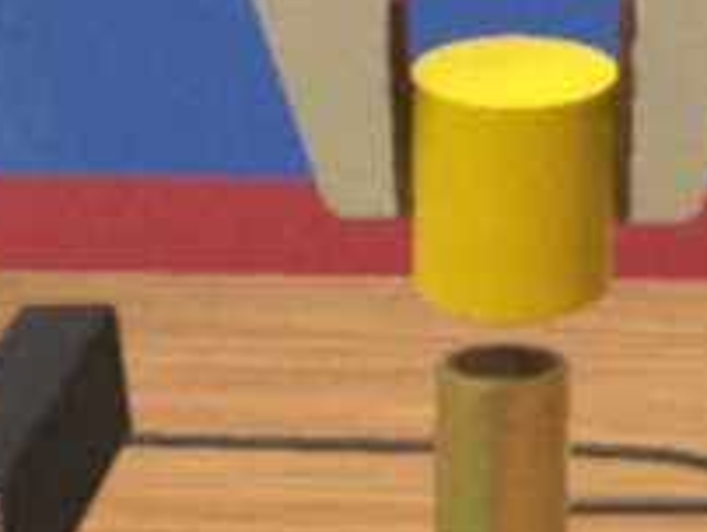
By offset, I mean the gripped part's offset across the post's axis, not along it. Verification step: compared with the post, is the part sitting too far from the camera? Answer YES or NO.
NO
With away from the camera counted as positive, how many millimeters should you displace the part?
3.3 mm
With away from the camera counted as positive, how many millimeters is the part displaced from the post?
-3.3 mm
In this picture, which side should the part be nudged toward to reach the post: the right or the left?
It should be nudged toward the left.
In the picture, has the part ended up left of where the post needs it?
No
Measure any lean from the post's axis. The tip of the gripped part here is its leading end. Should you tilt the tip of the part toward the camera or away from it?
toward
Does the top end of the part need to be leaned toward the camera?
No
